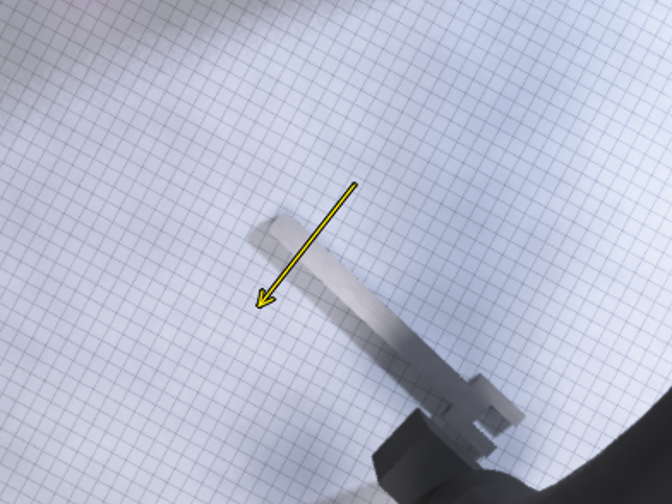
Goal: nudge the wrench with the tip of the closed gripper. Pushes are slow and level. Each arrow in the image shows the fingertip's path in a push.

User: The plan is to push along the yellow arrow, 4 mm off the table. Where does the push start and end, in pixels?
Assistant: From [354, 184] to [259, 305]

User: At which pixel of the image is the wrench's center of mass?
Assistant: [401, 337]

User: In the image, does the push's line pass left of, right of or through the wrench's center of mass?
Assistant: Left of it

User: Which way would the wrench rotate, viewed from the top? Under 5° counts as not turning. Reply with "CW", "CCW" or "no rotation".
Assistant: CCW
